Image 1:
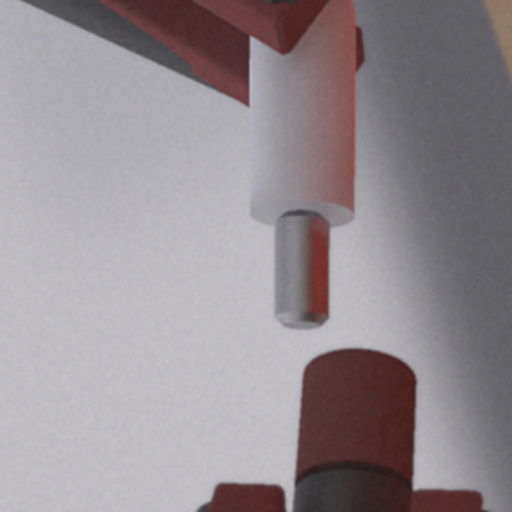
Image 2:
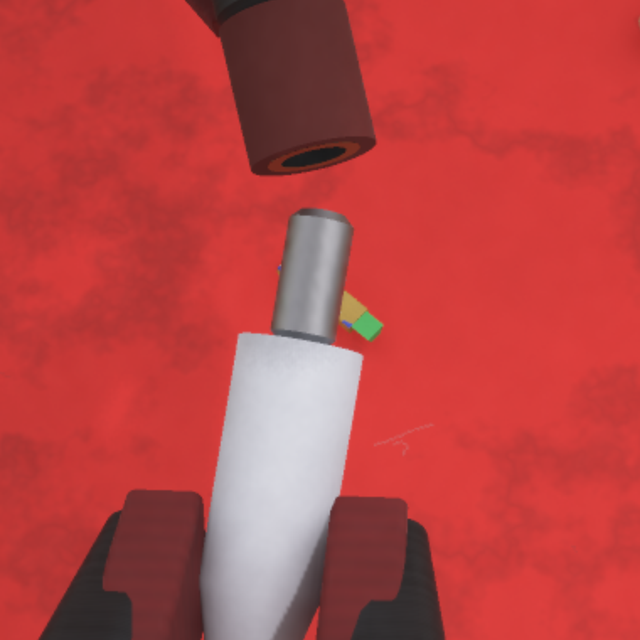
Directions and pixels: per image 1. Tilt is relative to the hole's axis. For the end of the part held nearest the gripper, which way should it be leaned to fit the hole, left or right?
right
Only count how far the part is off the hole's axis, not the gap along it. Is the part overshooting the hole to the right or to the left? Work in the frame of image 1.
left
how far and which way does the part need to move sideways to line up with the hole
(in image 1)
6.0 mm right
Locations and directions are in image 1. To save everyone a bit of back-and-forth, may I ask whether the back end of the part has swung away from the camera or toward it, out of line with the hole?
Toward
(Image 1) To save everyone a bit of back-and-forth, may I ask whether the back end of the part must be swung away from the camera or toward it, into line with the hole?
Away
